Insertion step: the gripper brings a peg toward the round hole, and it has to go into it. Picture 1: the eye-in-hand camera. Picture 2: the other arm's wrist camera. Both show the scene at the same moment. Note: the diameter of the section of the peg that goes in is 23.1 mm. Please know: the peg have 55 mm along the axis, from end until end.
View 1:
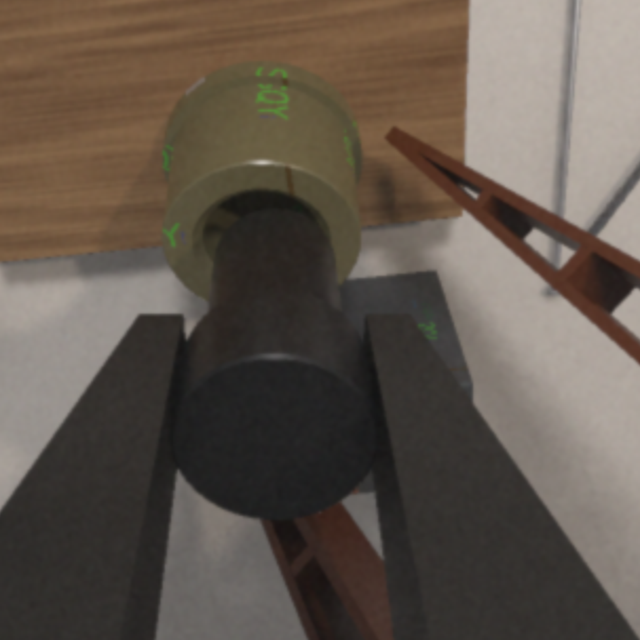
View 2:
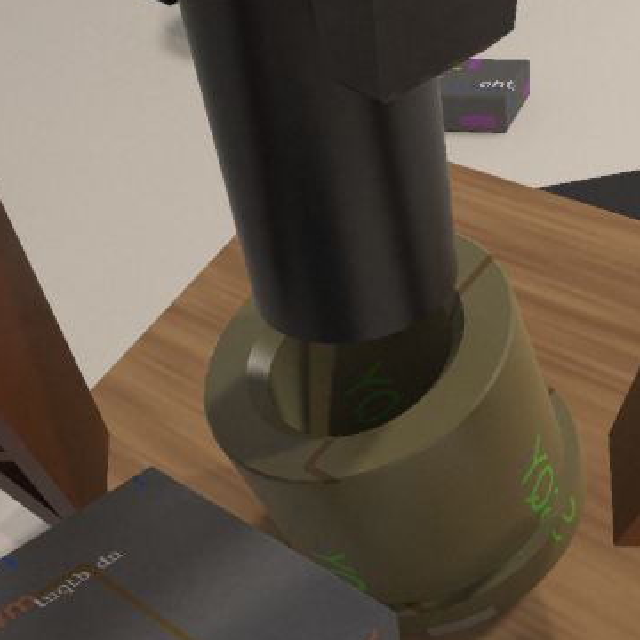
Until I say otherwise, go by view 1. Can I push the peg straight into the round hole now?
No. Swing the peg's back end 15 degrees away from the camera, pivoting on its tip. Shift the peg 2 mm left and 3 mm away from the camera. Then slide it straight in.
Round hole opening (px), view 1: (261, 245)
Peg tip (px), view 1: (274, 265)
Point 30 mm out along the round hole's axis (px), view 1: (260, 355)
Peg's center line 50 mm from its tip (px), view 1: (274, 420)
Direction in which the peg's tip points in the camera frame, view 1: [0.00, -0.53, 0.85]
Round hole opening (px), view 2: (352, 346)
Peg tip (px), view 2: (355, 280)
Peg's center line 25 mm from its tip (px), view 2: (315, 53)
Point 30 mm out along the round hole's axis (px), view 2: (245, 140)
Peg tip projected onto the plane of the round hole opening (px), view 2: (383, 337)
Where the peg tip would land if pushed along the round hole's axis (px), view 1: (274, 233)
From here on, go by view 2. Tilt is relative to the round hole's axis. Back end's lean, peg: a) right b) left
a
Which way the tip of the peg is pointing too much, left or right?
It points too much to the left.
